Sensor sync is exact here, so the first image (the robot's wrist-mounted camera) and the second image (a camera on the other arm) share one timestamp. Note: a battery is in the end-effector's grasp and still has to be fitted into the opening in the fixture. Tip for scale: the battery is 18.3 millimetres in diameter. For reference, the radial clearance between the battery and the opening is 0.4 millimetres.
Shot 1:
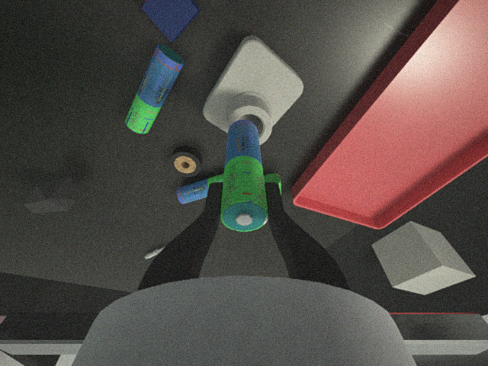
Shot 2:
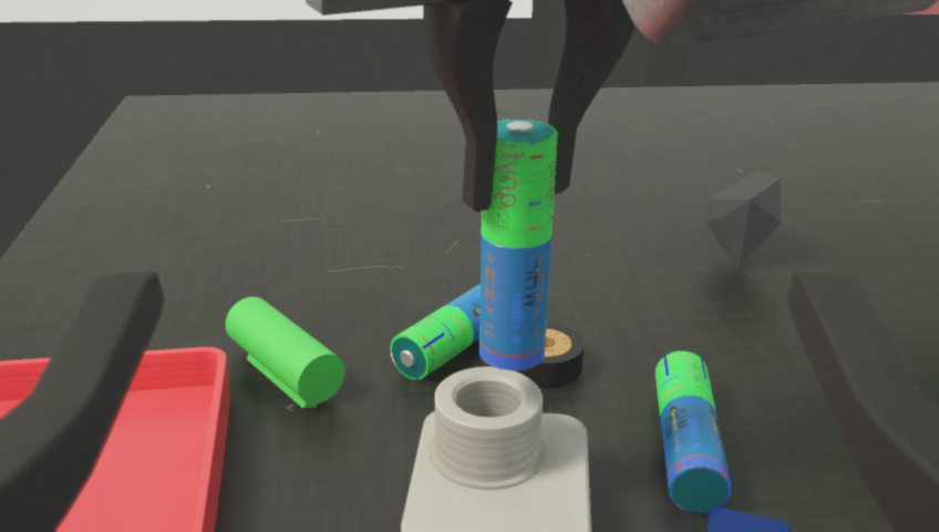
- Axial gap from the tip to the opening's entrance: 15.6 mm
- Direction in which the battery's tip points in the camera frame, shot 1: [-0.01, -0.66, 0.75]
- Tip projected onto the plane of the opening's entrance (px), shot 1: (242, 121)
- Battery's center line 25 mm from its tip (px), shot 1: (243, 157)
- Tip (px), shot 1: (242, 133)
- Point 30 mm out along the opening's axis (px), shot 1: (250, 153)
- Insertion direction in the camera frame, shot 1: [0.00, -0.67, 0.74]
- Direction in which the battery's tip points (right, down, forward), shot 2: [-0.01, 0.88, 0.47]
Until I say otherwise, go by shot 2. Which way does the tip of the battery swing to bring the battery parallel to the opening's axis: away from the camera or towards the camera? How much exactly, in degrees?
Towards, 1°
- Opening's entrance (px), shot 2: (488, 395)
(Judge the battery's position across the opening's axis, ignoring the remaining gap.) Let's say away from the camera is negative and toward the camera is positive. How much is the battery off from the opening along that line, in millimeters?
+1.7 mm
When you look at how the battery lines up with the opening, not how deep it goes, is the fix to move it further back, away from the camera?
Yes
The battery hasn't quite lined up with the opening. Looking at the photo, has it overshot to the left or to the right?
It has overshot to the right.
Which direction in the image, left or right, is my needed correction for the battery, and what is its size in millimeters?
Left, 6.2 mm
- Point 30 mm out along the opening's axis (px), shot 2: (491, 304)
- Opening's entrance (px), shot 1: (249, 128)
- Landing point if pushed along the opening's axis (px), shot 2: (510, 399)
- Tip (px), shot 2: (511, 353)
